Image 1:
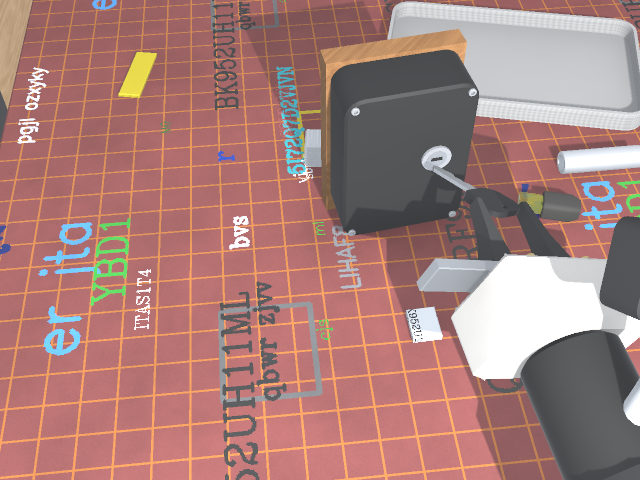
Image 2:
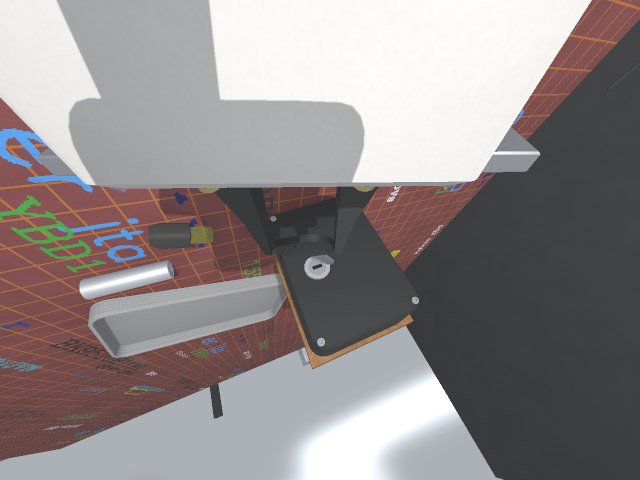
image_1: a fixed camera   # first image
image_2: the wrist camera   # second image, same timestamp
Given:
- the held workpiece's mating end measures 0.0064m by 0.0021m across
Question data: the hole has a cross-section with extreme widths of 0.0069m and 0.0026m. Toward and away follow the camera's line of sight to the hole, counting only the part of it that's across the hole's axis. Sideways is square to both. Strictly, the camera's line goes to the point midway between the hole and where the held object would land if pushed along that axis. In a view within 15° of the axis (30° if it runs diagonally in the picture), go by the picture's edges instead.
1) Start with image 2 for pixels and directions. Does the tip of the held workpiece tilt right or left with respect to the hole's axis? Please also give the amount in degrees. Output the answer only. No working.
18° right

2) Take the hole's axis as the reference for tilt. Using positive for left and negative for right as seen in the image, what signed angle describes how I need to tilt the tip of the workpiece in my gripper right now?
18°

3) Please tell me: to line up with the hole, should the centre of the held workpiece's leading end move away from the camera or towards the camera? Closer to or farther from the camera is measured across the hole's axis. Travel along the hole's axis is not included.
away

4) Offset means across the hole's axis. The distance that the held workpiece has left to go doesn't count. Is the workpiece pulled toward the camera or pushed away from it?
pulled

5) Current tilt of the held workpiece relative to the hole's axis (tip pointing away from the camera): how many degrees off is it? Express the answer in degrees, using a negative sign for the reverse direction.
+20

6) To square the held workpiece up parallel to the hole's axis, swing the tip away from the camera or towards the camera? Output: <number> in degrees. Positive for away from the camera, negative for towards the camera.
-20

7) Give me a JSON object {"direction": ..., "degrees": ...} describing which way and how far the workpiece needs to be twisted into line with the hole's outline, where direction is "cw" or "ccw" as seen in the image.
{"direction": "ccw", "degrees": 22}

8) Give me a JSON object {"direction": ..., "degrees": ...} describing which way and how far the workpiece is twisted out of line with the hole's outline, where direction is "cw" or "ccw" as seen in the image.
{"direction": "cw", "degrees": 22}

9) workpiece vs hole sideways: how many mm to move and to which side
8.4 mm, left

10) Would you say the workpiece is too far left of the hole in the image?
No
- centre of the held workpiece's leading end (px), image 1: (433, 167)
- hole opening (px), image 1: (436, 159)
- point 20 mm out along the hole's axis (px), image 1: (448, 182)
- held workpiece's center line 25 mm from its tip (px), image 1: (466, 186)
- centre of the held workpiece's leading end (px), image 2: (330, 262)
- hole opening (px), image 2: (317, 266)
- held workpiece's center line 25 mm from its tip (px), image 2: (318, 255)
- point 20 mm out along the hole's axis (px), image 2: (318, 251)
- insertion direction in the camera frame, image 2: [-0.04, 0.55, 0.83]
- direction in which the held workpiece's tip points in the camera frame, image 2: [0.31, 0.26, 0.92]
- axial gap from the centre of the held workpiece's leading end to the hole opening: 11.5 mm
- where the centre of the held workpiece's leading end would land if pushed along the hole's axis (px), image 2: (329, 270)
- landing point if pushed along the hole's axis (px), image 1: (427, 153)

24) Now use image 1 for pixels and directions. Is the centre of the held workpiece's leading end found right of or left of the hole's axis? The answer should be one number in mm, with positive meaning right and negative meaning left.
-3.5

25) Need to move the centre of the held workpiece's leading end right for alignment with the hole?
yes
